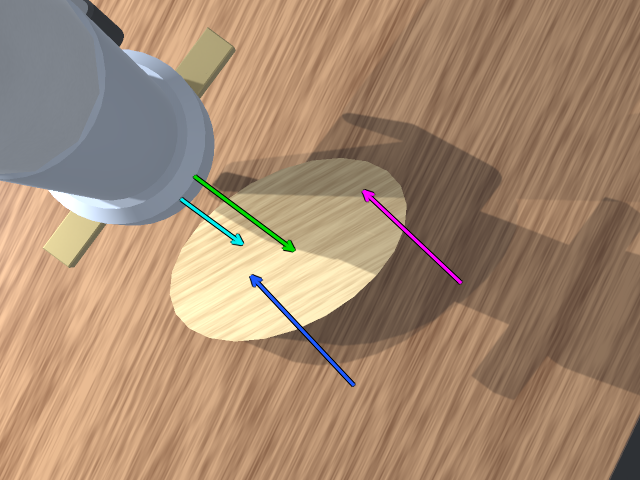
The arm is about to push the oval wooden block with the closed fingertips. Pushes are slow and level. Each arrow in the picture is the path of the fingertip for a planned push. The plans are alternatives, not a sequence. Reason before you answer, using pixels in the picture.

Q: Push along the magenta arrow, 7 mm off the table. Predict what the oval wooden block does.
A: Center of mass: (289, 249)
Path: (460, 282) to (364, 191)
Looking along the push, its line passes 51 mm right of the center of mass.
Pushing on the right turns it counterclockwise.
Answer: It slides, and turns counterclockwise by about 20° (seen from above).

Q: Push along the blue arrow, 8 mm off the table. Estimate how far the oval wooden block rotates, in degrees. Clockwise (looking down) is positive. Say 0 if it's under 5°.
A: Center of mass: (289, 249)
Path: (353, 384) to (252, 276)
Looking along the push, its line passes 25 mm left of the center of mass.
Pushing on the left turns it clockwise.
Answer: 27
